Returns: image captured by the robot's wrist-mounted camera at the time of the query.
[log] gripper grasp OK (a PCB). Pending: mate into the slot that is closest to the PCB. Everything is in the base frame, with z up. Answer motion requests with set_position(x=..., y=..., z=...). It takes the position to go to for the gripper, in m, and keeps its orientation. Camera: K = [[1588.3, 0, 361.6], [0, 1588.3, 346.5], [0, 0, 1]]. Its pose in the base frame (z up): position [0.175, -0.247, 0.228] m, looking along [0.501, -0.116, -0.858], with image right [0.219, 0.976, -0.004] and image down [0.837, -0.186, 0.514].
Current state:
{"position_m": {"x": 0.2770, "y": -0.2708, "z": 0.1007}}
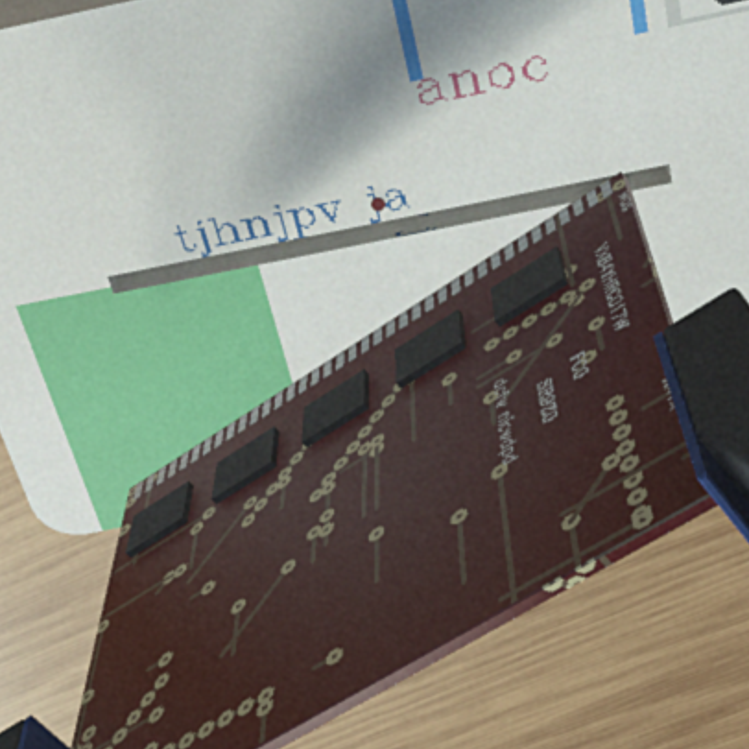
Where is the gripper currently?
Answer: {"x": 0.2770, "y": -0.2708, "z": 0.1007}
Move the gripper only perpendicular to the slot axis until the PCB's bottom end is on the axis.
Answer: set_position(x=0.2733, y=-0.2671, z=0.1007)
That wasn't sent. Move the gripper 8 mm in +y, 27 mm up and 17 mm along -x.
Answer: set_position(x=0.2600, y=-0.2628, z=0.1277)
